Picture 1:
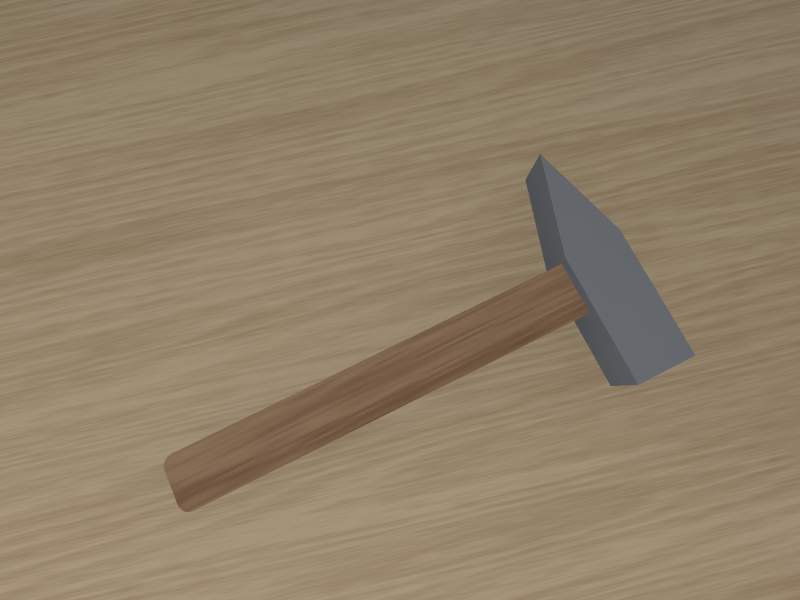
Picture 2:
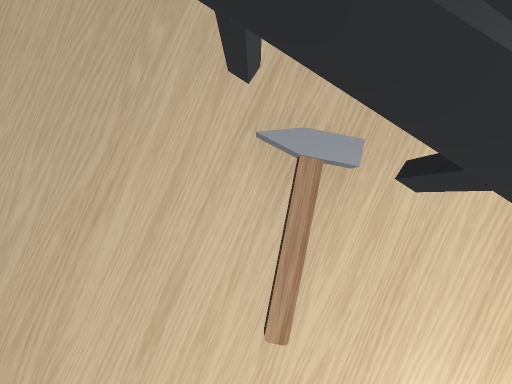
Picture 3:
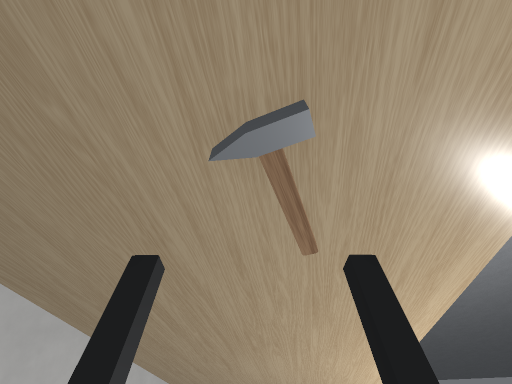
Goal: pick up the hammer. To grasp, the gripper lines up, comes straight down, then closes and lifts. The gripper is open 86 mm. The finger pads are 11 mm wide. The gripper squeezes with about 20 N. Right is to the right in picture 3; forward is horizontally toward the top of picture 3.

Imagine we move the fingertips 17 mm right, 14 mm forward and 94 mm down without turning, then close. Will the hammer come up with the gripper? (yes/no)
no
